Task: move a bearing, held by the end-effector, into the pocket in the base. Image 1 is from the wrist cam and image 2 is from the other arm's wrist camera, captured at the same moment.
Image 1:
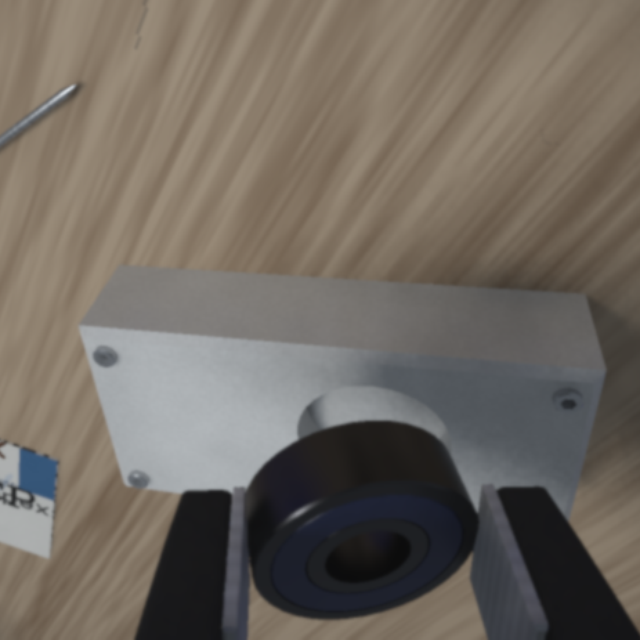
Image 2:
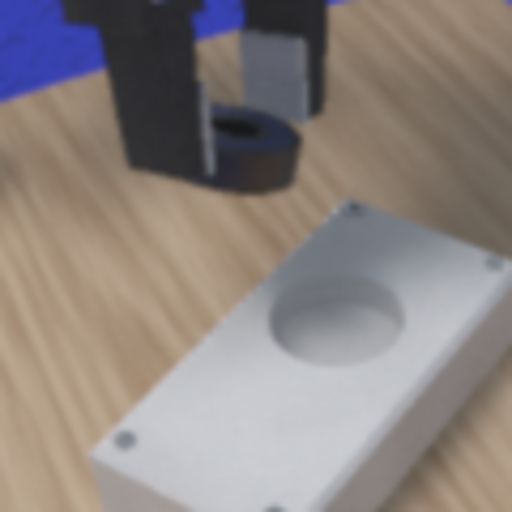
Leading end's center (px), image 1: (349, 494)
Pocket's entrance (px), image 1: (372, 442)
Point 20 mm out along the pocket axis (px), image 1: (362, 535)
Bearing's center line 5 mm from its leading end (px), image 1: (359, 527)
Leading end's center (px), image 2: (226, 167)
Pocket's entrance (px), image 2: (336, 318)
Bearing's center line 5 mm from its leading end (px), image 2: (230, 145)
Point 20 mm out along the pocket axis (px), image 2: (333, 248)
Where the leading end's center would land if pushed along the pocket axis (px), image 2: (238, 278)
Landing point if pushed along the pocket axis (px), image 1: (369, 340)
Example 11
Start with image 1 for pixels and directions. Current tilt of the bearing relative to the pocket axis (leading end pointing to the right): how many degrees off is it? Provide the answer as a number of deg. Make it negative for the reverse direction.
-21
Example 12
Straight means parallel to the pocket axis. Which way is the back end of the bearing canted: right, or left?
It's canted right.
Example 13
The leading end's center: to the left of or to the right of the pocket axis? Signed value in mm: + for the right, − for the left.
-2.6
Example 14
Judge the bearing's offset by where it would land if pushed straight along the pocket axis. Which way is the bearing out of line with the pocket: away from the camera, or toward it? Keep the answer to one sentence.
It is out of line toward the camera.
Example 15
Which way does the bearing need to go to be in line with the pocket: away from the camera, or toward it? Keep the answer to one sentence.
It needs to go away from the camera.
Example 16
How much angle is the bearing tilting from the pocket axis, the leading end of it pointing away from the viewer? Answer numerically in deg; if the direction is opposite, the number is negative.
-1
